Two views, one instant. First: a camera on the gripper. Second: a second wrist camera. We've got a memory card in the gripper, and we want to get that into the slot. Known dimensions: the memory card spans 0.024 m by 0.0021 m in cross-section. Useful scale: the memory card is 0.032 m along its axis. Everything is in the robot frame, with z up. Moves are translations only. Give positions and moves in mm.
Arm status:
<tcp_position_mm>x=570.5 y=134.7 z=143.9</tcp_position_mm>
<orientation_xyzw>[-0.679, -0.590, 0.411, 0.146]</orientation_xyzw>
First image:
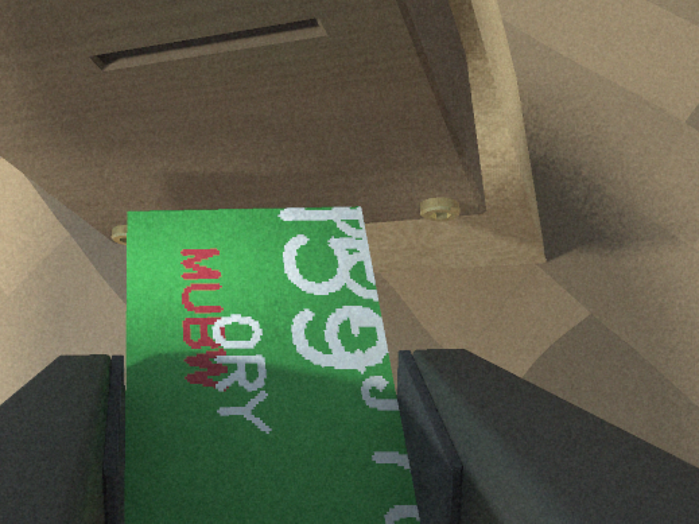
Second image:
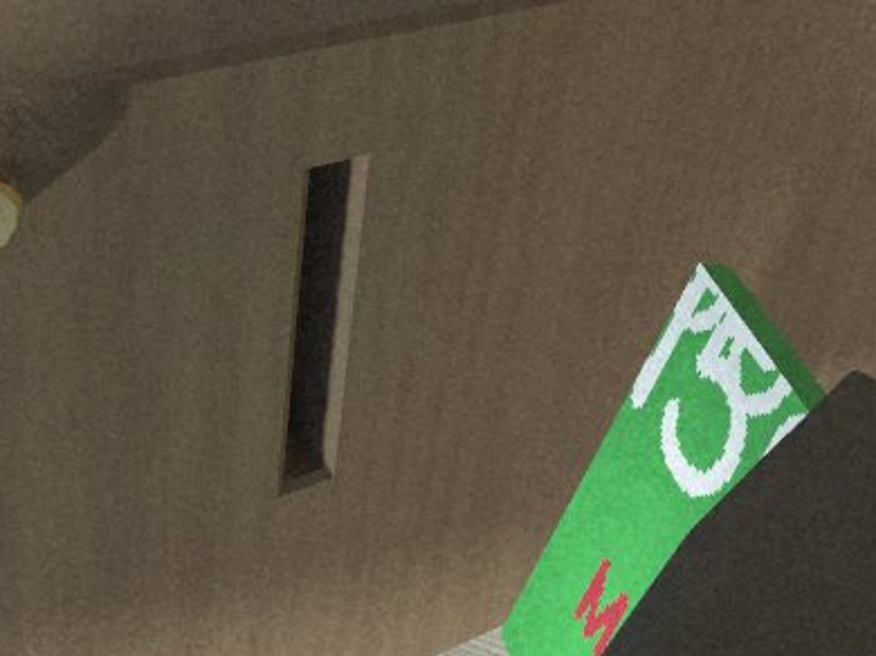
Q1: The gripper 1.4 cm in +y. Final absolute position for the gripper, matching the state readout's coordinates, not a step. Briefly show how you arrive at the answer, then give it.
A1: Now at x=570.5 y=134.7 z=143.9
Move by x=0.0 y=14.0 z=0.0
x: 570.5 + 0.0 = 570.5
y: 134.7 + 14.0 = 148.7
z: 143.9 + 0.0 = 143.9
Answer: x=570.5 y=148.7 z=143.9
